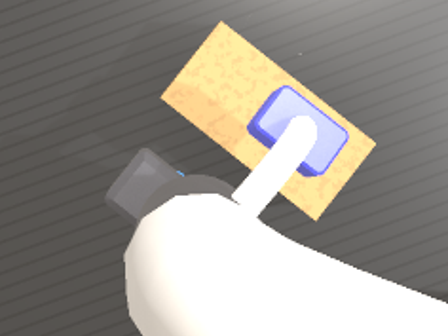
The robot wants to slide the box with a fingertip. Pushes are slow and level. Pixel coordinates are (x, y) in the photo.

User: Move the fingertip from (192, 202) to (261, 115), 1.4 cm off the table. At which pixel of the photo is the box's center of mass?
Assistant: (263, 117)

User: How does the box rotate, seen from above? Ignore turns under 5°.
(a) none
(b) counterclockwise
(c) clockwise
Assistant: a
